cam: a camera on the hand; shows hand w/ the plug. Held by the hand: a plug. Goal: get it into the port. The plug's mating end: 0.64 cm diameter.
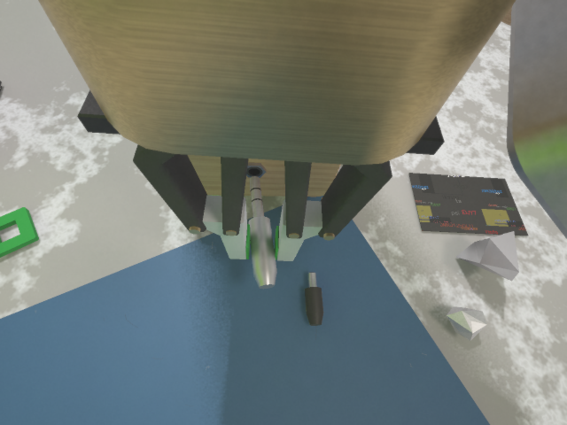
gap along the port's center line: 2.5 mm
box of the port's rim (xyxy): [248, 168, 260, 175]
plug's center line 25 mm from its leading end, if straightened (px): (253, 214)
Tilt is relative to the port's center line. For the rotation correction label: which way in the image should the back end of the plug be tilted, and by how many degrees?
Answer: Left, 7°
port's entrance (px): (254, 171)
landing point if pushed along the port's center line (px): (254, 174)
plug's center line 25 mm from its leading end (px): (258, 213)
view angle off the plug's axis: 55 degrees
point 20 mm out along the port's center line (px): (253, 200)
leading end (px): (254, 178)
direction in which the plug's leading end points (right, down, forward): [-0.14, -0.88, 0.46]
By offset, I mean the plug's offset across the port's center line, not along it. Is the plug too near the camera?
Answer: No
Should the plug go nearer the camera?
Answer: Yes
